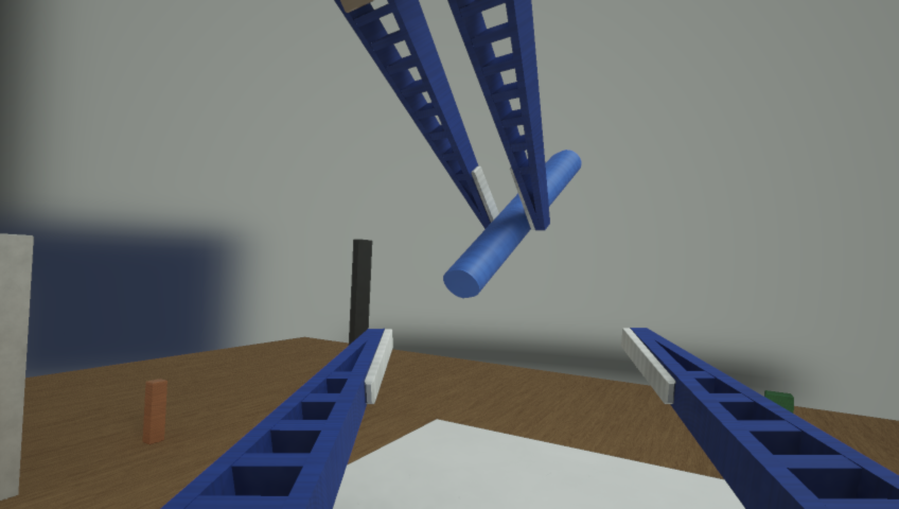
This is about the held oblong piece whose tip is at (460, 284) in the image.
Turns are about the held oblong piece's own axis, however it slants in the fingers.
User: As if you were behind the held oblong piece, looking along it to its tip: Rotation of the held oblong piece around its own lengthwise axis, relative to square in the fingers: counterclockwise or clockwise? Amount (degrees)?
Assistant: 15.8° clockwise
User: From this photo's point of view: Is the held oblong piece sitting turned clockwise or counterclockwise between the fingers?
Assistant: Counterclockwise
